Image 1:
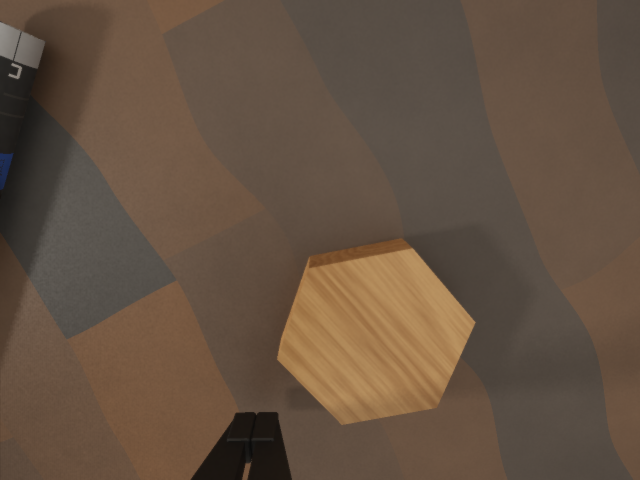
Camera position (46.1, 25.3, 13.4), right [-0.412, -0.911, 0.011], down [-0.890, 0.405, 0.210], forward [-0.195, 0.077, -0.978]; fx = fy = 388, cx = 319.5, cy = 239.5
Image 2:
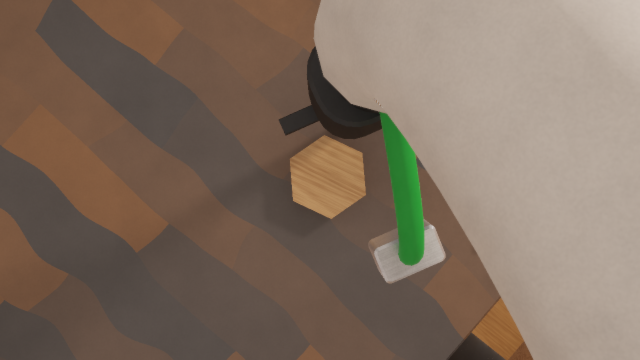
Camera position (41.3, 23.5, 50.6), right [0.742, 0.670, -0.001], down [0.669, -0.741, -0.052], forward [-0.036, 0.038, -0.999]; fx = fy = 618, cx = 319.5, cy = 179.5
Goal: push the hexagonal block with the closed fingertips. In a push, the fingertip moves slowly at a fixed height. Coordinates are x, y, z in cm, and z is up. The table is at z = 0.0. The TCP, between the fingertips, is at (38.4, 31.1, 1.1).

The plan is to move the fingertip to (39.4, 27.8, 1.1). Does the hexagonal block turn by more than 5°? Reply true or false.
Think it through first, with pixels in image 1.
The push goes from (257, 423) to (329, 365).
In image 1, it goes mostly right.
The center of mass is at (372, 330). Projected to the push's height, it's at (373, 334).
The push's line passes through the center of mass.
Pushing right, through the center of mass, slides it with almost no turn.
Answer: false
